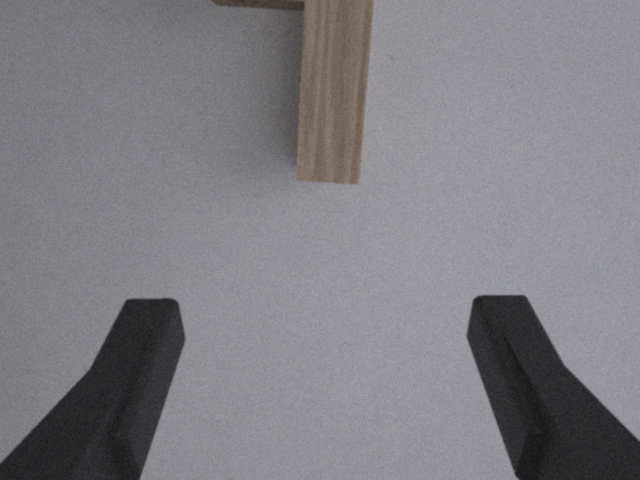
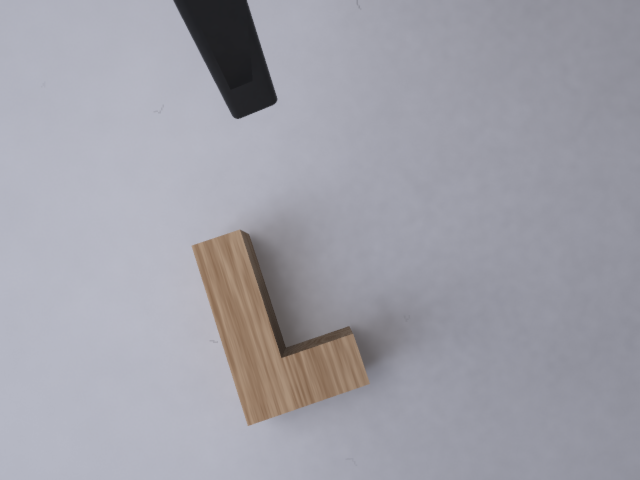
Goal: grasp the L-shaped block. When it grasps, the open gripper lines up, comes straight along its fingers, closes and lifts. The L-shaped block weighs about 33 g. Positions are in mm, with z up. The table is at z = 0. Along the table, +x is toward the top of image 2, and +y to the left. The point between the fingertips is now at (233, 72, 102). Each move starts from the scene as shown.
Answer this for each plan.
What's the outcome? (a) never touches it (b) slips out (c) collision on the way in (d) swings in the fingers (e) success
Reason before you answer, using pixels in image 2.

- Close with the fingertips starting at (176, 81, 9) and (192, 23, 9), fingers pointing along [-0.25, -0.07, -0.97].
Open fingertips: (192, 332) and (319, 298)
Their height above the table: 9 mm
Way in: clear.
The fingers overlap it by 15 mm from their tips.
Width at the pads: 21 mm
Once gripped, the pads press on it head-on.
Weight: about 33 g
Center of mass: (270, 334)
The pads can hold that.
Answer: e

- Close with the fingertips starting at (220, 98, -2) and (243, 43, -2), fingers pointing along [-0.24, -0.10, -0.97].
Open fingertips: (166, 239) and (278, 193)
Their height above the table: -2 mm
Way in: a finger hits the table at (142, 235).
Answer: c
